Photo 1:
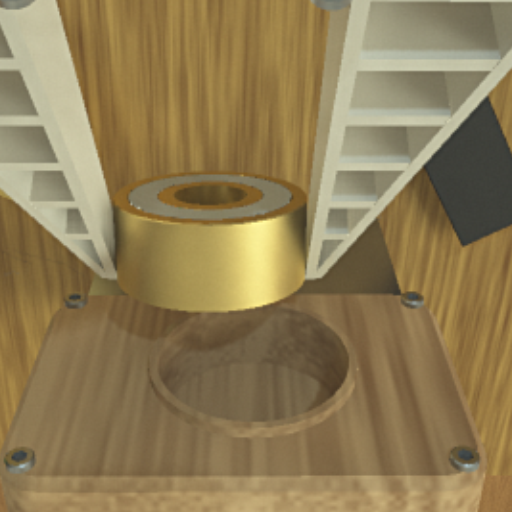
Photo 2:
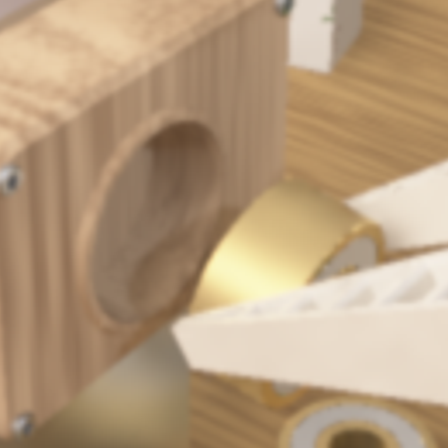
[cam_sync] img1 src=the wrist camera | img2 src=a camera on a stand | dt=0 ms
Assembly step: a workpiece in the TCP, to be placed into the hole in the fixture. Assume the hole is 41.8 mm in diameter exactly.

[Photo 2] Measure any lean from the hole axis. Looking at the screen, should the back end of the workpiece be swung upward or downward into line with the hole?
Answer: upward

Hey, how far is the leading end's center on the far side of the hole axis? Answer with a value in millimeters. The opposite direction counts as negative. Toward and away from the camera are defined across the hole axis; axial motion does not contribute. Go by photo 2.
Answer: 13.5

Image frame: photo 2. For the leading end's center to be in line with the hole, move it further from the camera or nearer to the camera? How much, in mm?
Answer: 13.5 mm nearer

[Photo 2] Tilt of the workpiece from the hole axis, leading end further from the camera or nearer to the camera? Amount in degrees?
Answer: 6° nearer

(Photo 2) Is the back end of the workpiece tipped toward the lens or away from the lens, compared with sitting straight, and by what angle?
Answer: Away from the lens, 6°
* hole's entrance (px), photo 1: [253, 356]
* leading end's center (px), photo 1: [211, 273]
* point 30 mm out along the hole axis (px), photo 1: [253, 235]
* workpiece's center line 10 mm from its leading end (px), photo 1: [211, 230]
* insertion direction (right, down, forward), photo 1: [0.00, 0.86, 0.51]
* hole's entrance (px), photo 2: [160, 222]
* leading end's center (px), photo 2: [250, 271]
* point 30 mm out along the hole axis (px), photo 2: [289, 277]
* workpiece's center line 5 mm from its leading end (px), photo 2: [271, 283]
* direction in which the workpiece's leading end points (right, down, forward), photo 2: [-0.79, -0.47, 0.41]
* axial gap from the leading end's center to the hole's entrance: 15.1 mm
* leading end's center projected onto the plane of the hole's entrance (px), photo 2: [188, 244]
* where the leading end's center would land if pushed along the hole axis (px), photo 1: [213, 329]
